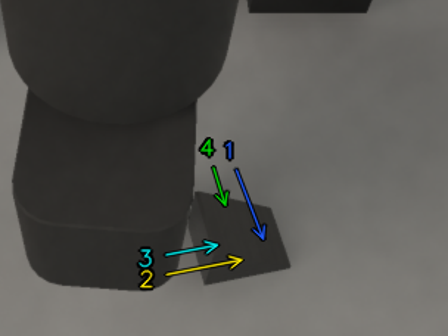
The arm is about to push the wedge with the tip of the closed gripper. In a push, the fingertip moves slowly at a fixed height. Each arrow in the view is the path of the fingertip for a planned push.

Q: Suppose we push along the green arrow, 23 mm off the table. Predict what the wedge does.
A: It slides along with almost no turn.
